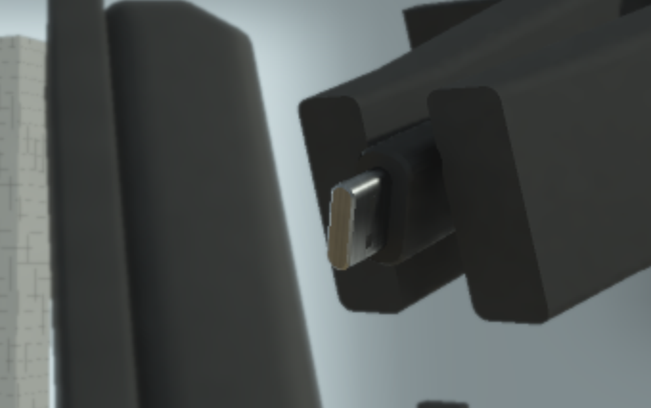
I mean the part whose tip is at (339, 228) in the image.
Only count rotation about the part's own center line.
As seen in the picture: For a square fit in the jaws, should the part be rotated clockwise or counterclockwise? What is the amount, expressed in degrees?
Counterclockwise, 19°
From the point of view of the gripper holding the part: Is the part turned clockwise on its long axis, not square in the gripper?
No
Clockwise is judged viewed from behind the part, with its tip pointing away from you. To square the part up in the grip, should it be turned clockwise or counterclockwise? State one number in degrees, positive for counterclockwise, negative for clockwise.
-19
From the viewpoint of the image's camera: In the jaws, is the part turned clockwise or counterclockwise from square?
Clockwise
